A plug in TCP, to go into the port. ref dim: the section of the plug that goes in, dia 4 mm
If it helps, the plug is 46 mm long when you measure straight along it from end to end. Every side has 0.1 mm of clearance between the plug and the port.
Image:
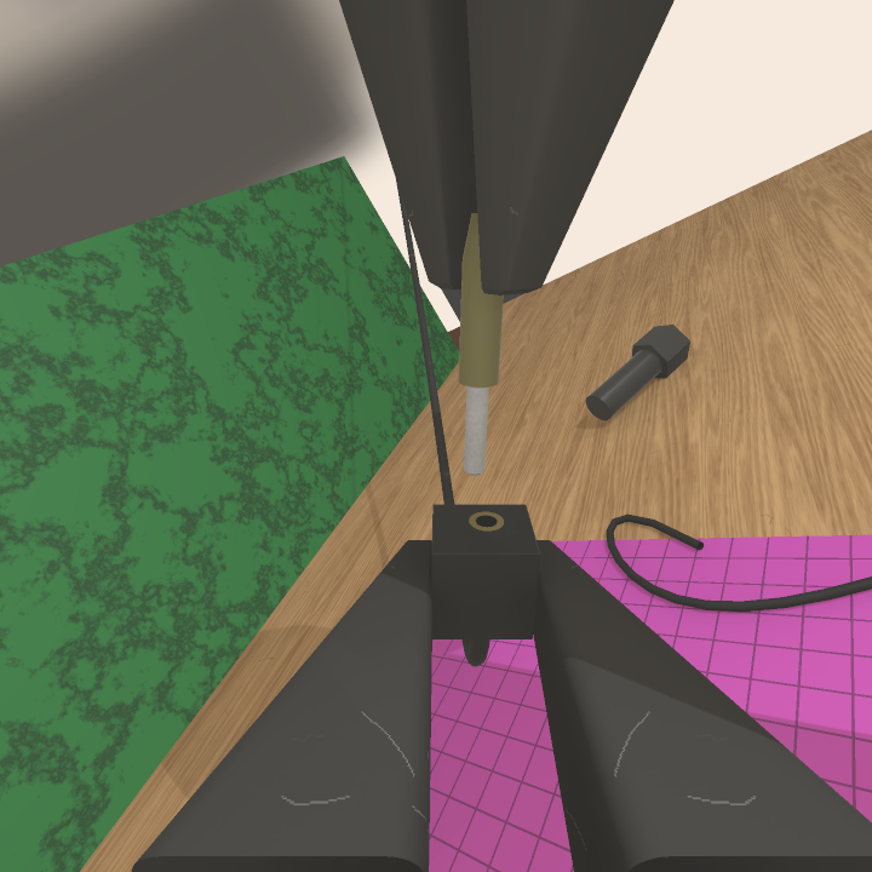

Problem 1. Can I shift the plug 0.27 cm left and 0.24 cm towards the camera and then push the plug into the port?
No. That move goes the wrong way. Swing the plug's tail end 3° towards the camera, pivoting on its tip. Move the plug 0.27 cm right and 0.24 cm towards the camera. Then slide it straight in.
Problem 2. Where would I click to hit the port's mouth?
[486, 521]
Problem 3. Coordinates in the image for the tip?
[474, 472]
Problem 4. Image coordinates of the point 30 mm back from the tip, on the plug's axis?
[481, 314]
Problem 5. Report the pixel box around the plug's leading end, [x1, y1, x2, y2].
[466, 469, 481, 475]
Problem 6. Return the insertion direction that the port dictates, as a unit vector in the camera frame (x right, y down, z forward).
[0.00, 0.91, 0.41]
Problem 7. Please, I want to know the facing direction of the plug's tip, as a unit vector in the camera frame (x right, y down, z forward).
[-0.02, 0.93, 0.37]
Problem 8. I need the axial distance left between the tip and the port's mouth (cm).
0.95 cm
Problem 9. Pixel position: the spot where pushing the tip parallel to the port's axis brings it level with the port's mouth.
[472, 514]
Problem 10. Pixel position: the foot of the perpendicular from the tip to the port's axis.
[488, 478]
